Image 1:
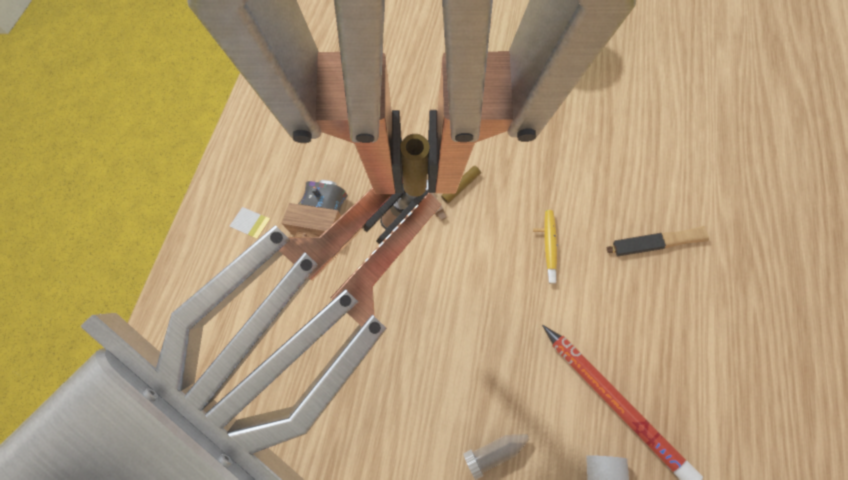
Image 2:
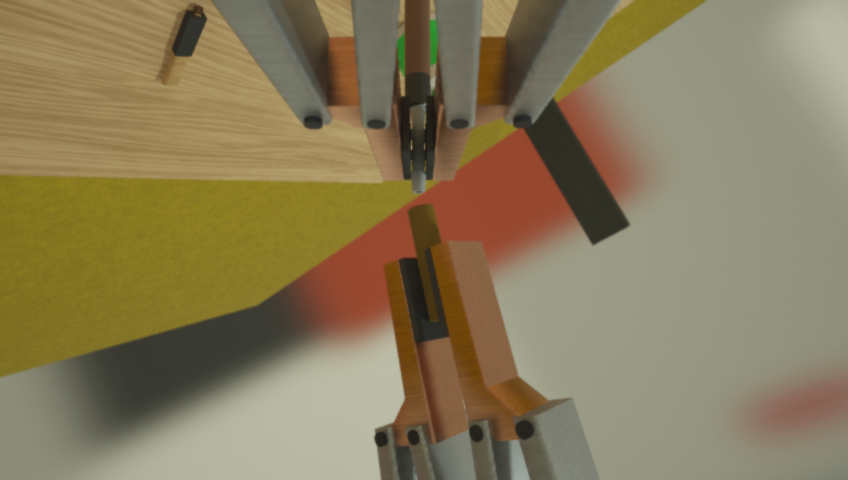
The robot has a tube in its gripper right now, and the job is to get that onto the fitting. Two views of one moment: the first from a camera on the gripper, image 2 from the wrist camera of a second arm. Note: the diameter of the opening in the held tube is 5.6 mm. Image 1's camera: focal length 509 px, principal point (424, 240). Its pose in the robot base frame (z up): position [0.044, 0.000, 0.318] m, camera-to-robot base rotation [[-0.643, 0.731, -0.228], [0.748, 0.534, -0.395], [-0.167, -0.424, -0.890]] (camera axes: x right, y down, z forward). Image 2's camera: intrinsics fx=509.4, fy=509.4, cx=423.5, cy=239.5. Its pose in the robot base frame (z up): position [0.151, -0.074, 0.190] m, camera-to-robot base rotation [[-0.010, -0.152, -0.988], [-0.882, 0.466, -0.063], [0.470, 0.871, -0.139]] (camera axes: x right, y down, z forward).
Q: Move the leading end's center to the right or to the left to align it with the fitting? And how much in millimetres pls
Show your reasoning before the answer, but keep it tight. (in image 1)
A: Leading end at (415, 185), fitting at (415, 188)
Gap along the axis ≈ 5.8 mm
Pushed straight on, it lands at (412, 189)
Its miss has a component of 2.9 px to the left
Scale that way ≈ 2.54 px/mm
Offset = 2.9 / 2.54 = 1.1 mm
Final answer: 1.1 mm right
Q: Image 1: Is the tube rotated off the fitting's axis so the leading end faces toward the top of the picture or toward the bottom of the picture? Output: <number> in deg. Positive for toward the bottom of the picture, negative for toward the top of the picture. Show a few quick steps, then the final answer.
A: Leading end at (415, 185)
30 mm back along its center line: (414, 155)
If it were straight, that would be at (432, 163)
The difference has a component of 7.9 px toward the top of the picture
At about 3.05 px/mm, that's 7.9 / 3.05 = 2.6 mm
Its rear end leans asin(2.6 / 30) = 5° that way, so its leading end points toward the bottom of the picture
Final answer: 5
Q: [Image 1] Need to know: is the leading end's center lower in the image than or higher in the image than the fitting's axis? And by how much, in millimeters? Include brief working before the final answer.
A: Leading end at (415, 185), fitting at (415, 188)
Gap along the axis ≈ 5.8 mm
Pushed straight on, it lands at (412, 189)
Its miss has a component of 0.9 px toward the bottom of the picture
Scale that way ≈ 2.53 px/mm
Offset = 0.9 / 2.53 = 0.4 mm
Final answer: 0.4 mm lower
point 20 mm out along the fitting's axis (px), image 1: (425, 175)
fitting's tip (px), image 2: (418, 191)
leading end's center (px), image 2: (420, 208)
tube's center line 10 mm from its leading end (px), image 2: (426, 237)
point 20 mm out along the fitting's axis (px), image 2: (418, 251)
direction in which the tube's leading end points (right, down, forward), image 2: [-0.20, -0.96, 0.21]
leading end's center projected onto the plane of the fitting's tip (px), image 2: (420, 191)
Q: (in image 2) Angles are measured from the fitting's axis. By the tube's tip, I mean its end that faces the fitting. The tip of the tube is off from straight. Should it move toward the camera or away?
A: toward
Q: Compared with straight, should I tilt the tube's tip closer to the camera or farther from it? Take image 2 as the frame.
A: Closer to the camera.
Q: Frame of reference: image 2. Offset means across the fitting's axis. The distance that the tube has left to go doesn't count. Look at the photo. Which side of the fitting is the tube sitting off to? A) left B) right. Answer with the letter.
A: B
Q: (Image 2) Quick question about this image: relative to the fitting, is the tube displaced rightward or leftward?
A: It's displaced rightward.
